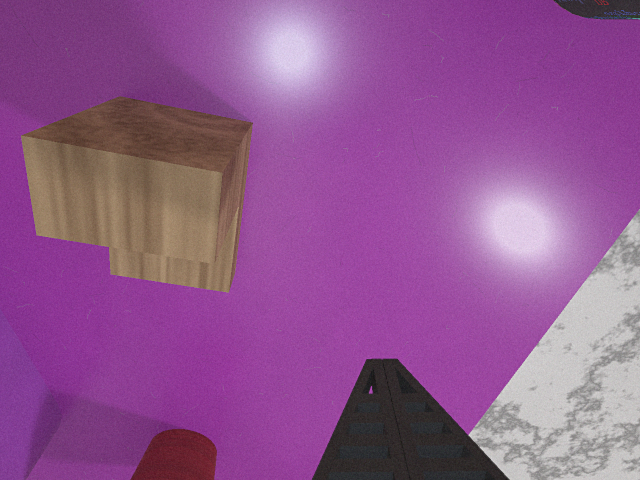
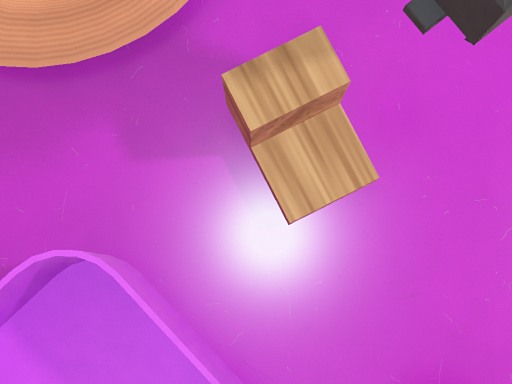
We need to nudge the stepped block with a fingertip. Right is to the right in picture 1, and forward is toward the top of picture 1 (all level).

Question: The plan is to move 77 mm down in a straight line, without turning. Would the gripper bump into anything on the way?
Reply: No
